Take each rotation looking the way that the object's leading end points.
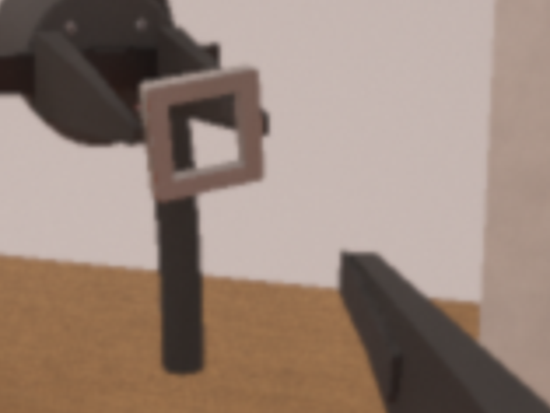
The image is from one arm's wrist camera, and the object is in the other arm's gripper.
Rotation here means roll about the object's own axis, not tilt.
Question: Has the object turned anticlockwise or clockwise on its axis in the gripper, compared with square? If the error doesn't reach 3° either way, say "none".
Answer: Clockwise
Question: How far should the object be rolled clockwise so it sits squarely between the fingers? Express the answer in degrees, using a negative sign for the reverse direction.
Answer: -7
